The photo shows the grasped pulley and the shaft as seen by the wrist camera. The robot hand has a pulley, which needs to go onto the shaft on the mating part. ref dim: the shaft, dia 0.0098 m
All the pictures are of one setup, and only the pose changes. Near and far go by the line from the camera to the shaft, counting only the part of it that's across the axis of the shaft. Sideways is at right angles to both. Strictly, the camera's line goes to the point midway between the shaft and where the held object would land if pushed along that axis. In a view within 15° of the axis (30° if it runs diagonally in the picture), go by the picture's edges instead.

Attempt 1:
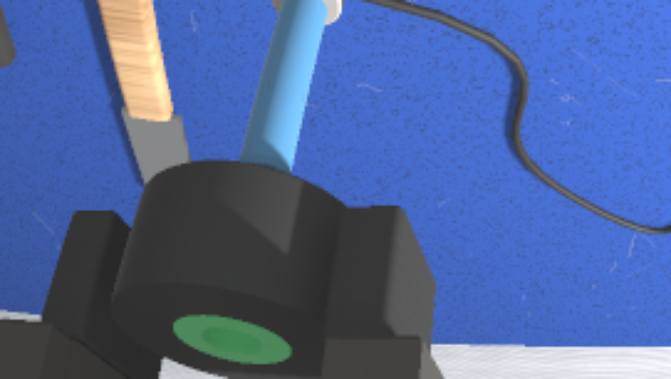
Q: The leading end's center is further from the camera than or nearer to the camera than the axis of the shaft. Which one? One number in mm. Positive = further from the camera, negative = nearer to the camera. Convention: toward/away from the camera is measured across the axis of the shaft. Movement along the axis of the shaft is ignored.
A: 0
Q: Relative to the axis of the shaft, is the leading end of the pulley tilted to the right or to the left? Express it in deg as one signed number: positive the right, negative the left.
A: 1
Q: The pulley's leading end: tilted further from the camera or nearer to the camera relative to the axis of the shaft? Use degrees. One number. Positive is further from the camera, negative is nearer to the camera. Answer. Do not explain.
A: 3
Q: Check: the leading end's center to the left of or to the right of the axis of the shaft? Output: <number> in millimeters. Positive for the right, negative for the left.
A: 0
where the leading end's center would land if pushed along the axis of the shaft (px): (265, 174)
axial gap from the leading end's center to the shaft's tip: 10 mm

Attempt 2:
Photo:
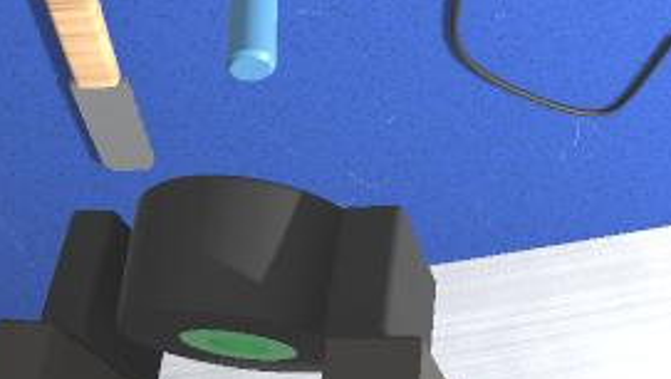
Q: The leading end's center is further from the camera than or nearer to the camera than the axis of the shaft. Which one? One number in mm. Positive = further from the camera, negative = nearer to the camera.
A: 2
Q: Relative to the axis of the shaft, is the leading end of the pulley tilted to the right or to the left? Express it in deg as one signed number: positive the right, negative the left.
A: 10
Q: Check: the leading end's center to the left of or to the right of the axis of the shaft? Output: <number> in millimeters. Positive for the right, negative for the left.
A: 1
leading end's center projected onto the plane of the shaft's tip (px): (253, 74)
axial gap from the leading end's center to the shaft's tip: 31 mm

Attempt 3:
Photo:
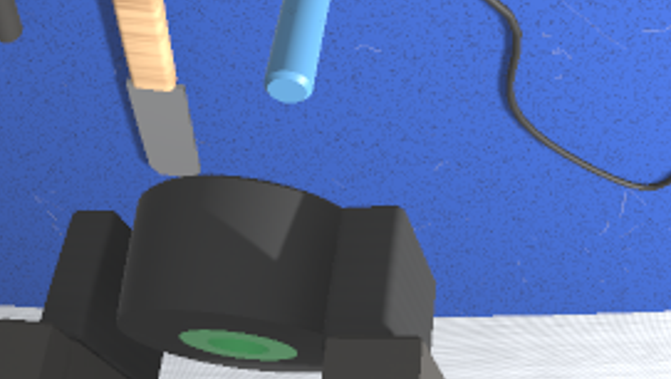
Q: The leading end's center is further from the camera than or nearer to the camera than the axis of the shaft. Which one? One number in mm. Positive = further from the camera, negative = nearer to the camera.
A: -1
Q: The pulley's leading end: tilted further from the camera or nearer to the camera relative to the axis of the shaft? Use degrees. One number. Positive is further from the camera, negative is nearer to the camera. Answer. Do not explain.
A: -6
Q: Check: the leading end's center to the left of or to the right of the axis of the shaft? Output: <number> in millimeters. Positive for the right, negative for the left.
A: -2
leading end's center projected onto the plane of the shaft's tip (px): (278, 87)
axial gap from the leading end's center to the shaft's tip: 29 mm
